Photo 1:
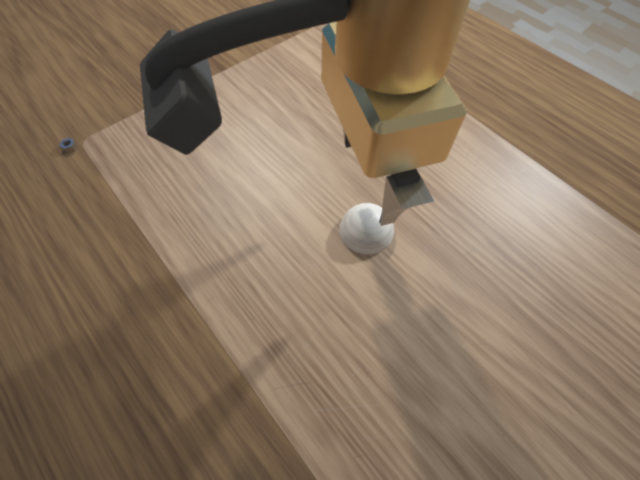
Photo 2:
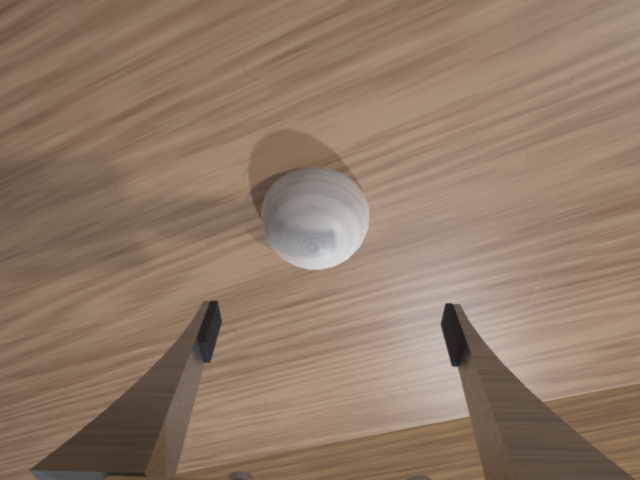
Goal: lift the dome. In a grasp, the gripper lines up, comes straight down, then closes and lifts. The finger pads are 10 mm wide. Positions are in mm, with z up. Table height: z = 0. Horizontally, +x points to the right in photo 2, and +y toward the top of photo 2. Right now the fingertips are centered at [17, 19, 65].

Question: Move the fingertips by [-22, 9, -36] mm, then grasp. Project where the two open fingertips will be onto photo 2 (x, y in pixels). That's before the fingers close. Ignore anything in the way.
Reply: [182, 228] and [371, 229]

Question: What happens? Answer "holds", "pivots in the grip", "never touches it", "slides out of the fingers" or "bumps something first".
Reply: never touches it

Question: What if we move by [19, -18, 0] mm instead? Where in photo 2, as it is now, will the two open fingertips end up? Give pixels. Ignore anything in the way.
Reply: [279, 345] and [487, 348]

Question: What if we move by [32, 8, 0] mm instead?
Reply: [313, 294] and [546, 297]

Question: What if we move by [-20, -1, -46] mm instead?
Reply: [197, 233] and [372, 234]

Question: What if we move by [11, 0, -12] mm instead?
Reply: [257, 286] and [466, 288]

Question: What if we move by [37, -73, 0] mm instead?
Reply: [326, 428] and [498, 432]

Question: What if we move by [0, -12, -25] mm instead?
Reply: [238, 285] and [424, 287]

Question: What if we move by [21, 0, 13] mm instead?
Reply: [277, 341] and [518, 344]

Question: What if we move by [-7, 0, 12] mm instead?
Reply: [191, 336] and [429, 340]
